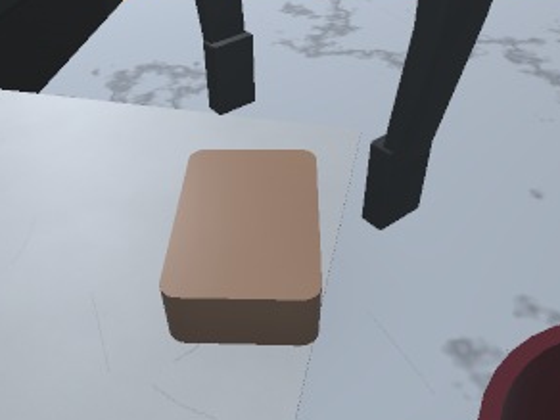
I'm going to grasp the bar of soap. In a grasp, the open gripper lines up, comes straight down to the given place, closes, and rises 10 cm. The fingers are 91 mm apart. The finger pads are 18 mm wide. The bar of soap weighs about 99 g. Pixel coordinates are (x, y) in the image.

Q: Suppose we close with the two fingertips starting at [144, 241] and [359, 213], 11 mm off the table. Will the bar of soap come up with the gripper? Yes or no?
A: Yes
